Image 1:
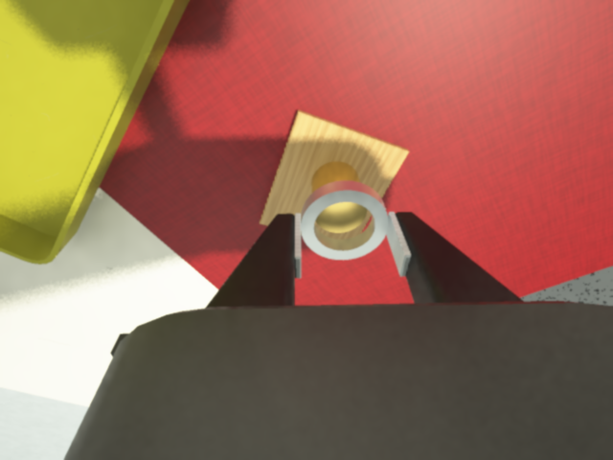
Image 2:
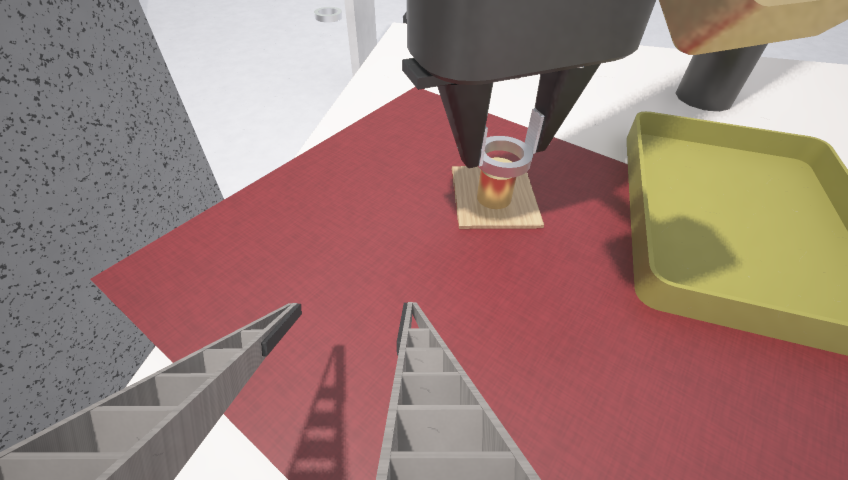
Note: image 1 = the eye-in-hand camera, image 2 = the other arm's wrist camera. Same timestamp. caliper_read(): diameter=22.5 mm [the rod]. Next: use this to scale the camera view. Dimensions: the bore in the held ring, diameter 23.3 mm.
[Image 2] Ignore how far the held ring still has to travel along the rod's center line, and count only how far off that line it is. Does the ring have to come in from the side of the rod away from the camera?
No
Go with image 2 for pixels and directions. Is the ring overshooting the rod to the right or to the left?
right
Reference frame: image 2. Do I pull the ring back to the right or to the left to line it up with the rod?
left
